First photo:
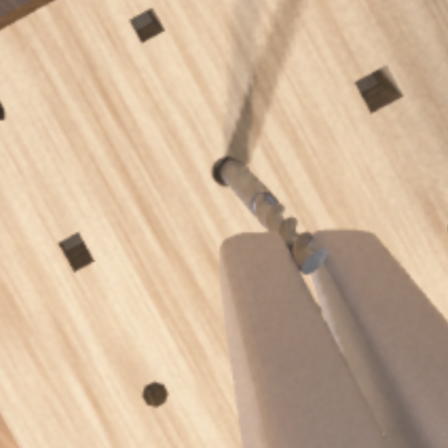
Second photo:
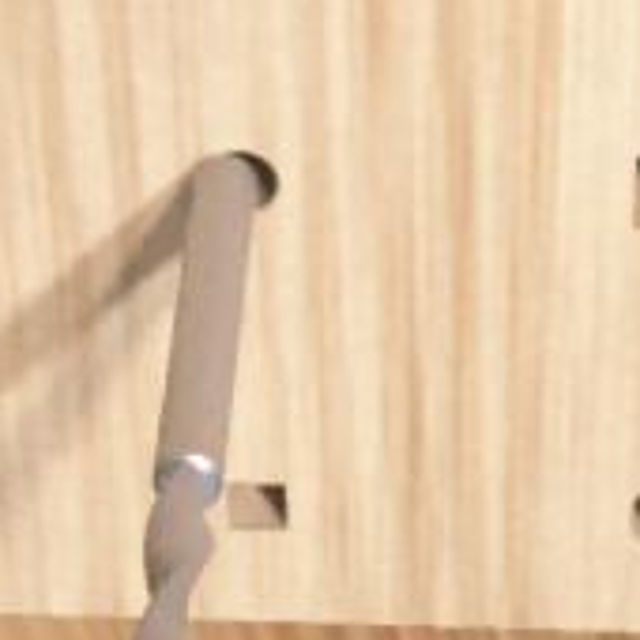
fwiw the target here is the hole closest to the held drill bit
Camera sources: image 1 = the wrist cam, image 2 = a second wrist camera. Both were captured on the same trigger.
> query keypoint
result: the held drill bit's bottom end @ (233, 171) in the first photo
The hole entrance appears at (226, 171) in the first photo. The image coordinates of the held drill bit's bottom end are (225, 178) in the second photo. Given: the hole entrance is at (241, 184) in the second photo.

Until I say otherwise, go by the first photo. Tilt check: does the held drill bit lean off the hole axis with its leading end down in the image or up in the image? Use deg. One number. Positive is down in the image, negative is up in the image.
0
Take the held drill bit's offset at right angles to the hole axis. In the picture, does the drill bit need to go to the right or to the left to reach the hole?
It needs to go to the left.
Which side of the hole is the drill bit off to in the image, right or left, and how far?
Right, 0.8 mm
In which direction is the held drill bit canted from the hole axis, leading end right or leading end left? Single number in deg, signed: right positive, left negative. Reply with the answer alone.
1
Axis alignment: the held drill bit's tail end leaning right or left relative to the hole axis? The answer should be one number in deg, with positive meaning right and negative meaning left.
-1
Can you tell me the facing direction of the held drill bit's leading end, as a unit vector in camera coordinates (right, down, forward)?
[0.04, -0.11, 0.99]
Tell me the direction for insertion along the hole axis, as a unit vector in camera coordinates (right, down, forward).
[0.02, -0.11, 0.99]
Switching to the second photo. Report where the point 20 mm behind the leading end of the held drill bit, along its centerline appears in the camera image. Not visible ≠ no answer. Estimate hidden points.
(191, 449)
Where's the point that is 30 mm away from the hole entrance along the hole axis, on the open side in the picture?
(177, 604)
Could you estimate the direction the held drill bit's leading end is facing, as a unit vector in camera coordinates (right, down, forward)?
[0.04, -0.72, 0.69]
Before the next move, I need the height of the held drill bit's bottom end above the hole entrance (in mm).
0.2
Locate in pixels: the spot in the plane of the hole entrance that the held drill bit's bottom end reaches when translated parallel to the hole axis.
(226, 176)
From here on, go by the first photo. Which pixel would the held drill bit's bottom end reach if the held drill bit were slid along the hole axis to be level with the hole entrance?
(233, 171)
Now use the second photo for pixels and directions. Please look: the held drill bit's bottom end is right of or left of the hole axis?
Left
